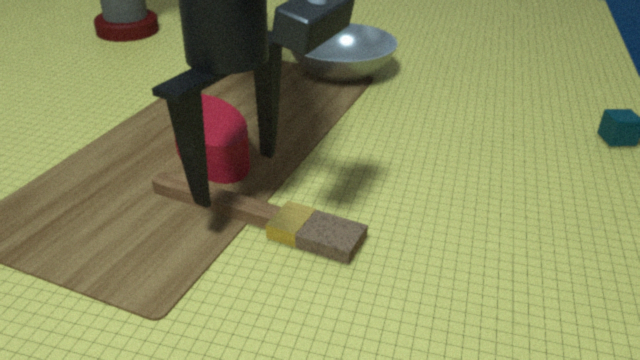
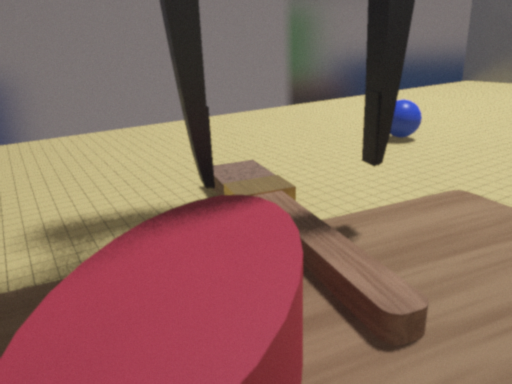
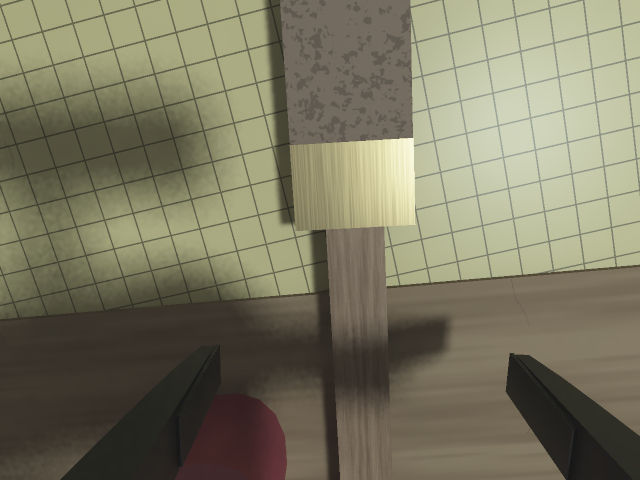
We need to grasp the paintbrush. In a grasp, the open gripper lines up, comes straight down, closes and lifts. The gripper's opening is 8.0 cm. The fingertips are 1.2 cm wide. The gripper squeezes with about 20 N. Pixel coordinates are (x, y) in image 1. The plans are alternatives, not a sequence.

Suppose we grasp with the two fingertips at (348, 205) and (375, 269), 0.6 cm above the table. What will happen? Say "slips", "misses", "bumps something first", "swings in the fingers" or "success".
slips

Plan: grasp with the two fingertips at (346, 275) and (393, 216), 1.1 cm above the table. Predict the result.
The fingers miss it, and close on air.

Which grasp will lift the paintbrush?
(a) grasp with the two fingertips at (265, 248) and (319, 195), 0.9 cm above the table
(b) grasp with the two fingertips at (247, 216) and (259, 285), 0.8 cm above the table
(a)

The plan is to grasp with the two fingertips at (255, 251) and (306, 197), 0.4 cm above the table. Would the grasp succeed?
Yes

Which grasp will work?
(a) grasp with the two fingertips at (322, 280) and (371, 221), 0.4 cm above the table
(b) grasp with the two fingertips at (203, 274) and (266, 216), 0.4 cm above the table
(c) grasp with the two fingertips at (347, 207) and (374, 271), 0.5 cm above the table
(a)

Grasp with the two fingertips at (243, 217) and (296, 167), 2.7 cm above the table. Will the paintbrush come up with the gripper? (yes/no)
no

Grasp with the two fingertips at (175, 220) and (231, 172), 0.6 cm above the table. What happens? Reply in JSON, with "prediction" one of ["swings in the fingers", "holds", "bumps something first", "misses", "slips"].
{"prediction": "bumps something first"}

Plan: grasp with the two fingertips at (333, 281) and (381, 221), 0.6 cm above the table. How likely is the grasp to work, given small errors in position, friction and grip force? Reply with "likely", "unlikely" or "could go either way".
could go either way
